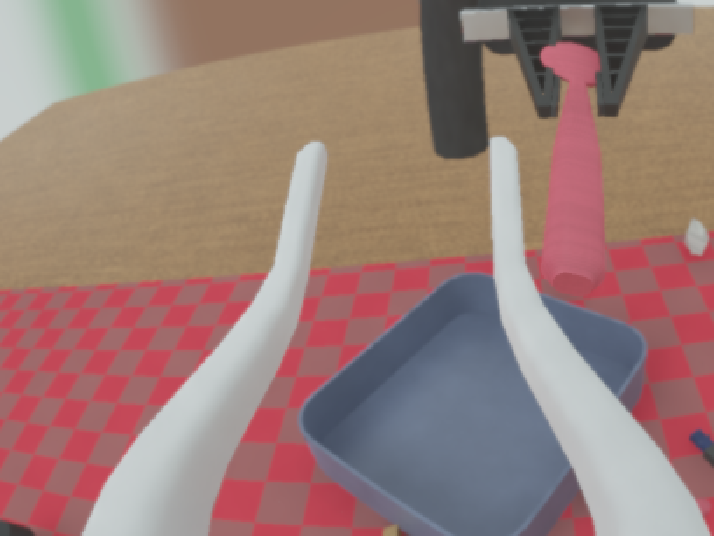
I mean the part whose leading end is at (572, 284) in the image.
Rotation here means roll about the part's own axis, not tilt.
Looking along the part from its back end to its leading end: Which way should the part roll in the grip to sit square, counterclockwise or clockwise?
Clockwise
